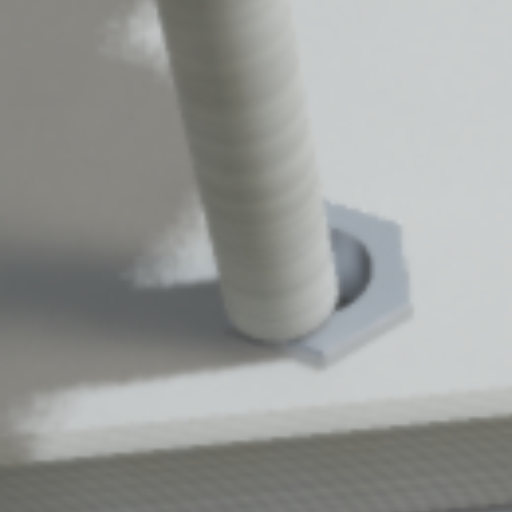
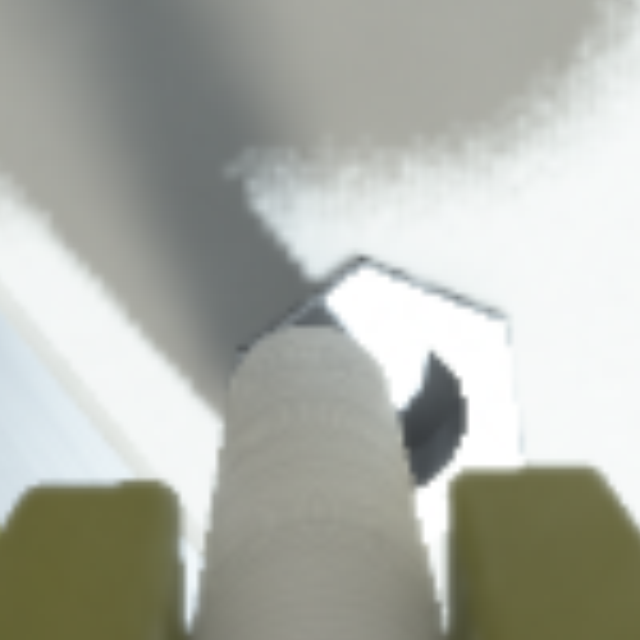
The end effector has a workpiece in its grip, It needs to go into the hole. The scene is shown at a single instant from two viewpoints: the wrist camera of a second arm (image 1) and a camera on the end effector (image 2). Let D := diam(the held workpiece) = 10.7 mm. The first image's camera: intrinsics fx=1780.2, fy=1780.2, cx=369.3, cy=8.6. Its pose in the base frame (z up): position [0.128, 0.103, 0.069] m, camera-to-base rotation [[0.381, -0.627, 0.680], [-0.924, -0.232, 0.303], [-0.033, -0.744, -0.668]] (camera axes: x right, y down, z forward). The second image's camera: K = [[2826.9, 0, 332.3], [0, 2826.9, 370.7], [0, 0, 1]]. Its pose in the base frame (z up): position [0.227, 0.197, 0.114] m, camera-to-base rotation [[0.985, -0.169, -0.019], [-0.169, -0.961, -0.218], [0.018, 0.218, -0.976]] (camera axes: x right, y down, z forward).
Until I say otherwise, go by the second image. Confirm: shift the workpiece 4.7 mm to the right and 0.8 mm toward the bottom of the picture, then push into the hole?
Not yet. Tilt the workpiece's rear end 4.4° toward the bottom of the picture, pivoting on its leading end. Then make that move, and guide it straight in.
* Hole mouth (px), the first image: x=316, y=269
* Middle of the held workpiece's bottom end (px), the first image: x=281, y=296
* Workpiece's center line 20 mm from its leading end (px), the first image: x=251, y=144
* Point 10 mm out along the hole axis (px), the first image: x=310, y=200
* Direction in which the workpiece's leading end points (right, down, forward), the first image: [0.10, 0.76, 0.64]
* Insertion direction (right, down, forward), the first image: [0.03, 0.74, 0.67]
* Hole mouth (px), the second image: x=383, y=416
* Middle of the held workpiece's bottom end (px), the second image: x=310, y=407
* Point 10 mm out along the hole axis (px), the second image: x=389, y=454
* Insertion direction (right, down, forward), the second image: [-0.02, -0.22, 0.98]
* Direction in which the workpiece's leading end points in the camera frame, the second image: [-0.01, -0.14, 0.99]
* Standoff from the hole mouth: 0.6 mm
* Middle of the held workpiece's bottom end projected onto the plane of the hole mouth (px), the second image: x=310, y=405
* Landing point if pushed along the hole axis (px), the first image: x=281, y=299
